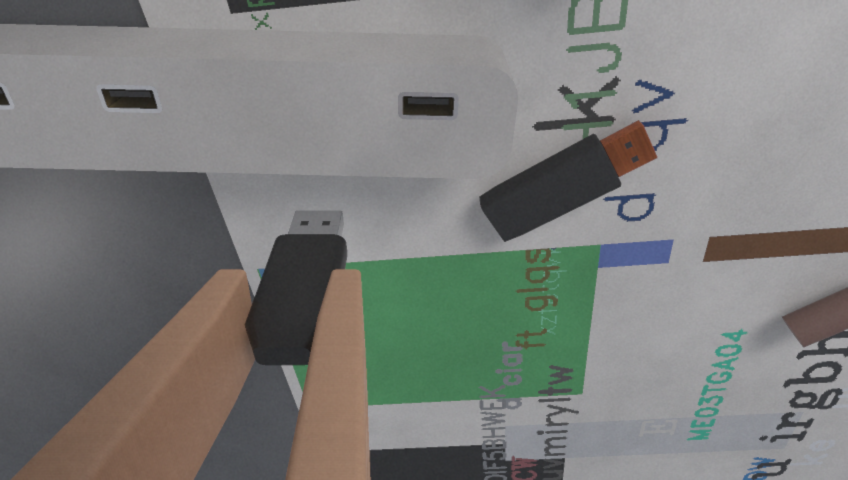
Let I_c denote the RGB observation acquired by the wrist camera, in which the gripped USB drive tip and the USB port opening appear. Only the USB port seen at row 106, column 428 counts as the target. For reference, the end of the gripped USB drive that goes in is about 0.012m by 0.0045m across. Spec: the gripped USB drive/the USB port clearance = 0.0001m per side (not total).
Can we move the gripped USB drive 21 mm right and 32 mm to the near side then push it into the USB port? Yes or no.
Yes. It's already straight, so go ahead.
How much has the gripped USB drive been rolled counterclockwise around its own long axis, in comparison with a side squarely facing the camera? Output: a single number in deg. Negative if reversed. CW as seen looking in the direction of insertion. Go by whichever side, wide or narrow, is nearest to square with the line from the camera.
+19
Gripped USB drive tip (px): (320, 217)
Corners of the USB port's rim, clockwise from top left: (402, 95), (454, 97), (453, 116), (402, 115)
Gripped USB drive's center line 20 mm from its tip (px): (306, 268)
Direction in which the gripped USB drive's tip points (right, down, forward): [0.00, -0.62, 0.79]
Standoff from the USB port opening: 8 mm
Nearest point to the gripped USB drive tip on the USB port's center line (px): (427, 119)
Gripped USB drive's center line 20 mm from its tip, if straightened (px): (304, 266)
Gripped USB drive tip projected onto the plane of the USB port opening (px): (325, 201)
